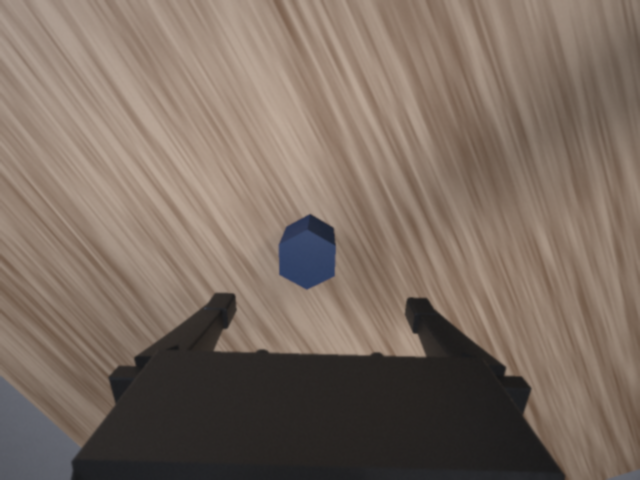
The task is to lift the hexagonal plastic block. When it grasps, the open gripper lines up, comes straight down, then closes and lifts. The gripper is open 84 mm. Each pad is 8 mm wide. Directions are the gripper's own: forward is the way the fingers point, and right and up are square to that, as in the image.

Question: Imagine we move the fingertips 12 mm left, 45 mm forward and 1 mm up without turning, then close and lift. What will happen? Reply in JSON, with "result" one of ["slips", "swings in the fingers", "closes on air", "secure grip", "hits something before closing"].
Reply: {"result": "closes on air"}

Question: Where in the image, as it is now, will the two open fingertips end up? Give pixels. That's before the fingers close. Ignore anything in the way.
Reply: (237, 263) and (368, 267)

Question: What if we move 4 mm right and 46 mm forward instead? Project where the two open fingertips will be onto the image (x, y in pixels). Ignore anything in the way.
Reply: (262, 265) and (393, 268)

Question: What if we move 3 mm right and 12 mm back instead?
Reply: (236, 316) and (419, 320)

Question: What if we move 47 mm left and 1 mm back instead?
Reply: (141, 301) and (310, 305)

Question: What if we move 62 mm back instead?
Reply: (180, 409) and (457, 417)

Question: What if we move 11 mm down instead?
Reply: (238, 321) and (402, 325)

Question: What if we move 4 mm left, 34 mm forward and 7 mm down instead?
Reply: (246, 283) and (383, 286)

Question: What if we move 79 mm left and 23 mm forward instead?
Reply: (109, 278) and (255, 281)

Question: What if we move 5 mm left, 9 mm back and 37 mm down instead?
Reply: (227, 374) and (391, 378)
